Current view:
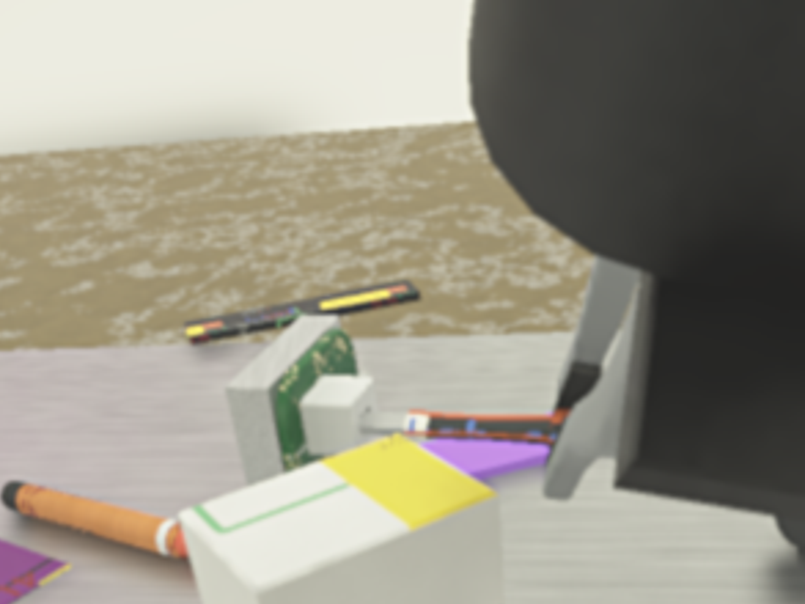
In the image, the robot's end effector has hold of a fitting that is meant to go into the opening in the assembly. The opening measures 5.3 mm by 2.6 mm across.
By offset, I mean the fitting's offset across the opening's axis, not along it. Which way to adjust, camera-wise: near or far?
Far.

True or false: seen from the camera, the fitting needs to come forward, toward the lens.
False

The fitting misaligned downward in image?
Yes

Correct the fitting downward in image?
No
